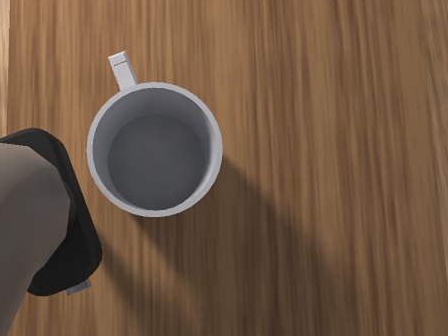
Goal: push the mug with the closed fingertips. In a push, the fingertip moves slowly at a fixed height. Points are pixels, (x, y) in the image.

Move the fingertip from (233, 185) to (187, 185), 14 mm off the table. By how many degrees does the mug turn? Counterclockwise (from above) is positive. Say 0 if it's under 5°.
-15
